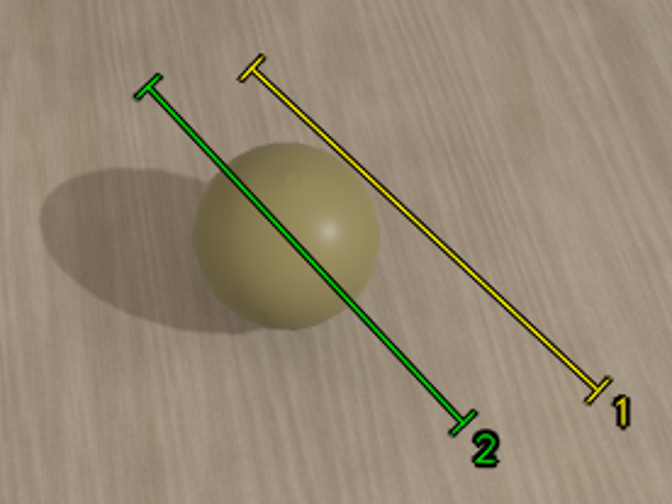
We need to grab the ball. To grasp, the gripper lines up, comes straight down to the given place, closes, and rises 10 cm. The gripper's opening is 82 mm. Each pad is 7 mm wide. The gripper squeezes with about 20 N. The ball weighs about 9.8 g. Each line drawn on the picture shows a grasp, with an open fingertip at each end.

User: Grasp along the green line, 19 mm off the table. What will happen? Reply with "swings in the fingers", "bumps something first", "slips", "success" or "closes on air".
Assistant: success
